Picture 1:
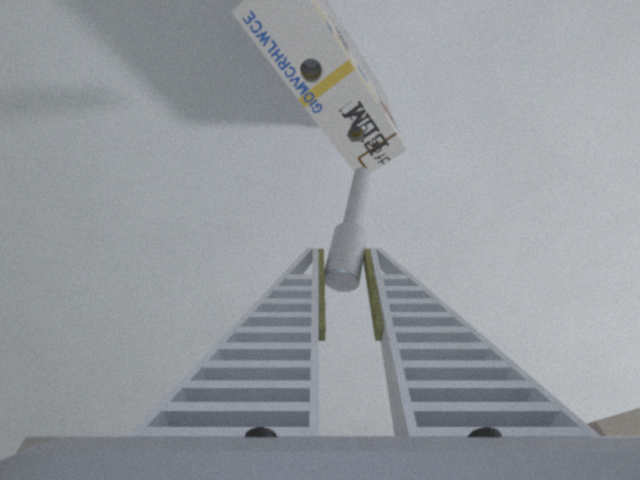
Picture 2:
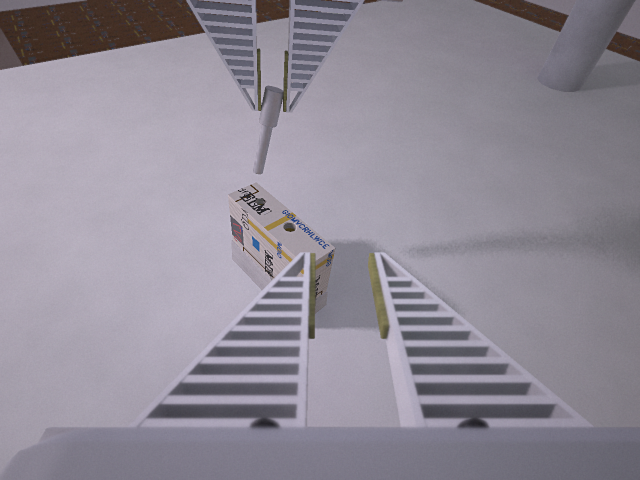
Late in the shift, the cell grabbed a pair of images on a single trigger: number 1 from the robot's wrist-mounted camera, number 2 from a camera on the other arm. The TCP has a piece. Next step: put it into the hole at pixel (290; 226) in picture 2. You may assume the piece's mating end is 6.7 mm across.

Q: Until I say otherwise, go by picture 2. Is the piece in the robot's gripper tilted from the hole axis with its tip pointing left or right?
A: left

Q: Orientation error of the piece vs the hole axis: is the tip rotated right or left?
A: left
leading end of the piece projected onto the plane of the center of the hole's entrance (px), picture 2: [258, 193]
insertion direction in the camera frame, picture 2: [-0.10, 0.68, 0.72]
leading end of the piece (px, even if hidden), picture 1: [362, 173]
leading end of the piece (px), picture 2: [257, 172]
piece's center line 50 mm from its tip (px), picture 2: [274, 92]
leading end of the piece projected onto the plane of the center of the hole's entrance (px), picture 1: [358, 154]

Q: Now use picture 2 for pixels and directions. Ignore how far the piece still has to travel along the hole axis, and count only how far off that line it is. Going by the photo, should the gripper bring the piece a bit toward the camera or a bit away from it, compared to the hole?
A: A bit toward the camera, 32.3 mm.

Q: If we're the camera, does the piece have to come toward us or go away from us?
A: toward us
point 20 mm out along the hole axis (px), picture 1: [309, 87]
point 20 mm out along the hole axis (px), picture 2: [291, 202]
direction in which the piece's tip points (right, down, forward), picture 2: [-0.28, 0.78, 0.56]
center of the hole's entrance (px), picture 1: [310, 70]

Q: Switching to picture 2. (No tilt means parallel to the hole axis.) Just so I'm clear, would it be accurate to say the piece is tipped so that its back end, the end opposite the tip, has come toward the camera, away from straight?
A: No

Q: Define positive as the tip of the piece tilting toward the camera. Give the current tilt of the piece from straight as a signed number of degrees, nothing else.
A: 10

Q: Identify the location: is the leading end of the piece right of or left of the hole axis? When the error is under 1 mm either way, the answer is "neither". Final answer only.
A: left

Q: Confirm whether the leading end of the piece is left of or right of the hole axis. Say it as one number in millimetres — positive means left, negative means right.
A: 20.9
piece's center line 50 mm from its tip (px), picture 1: [341, 276]
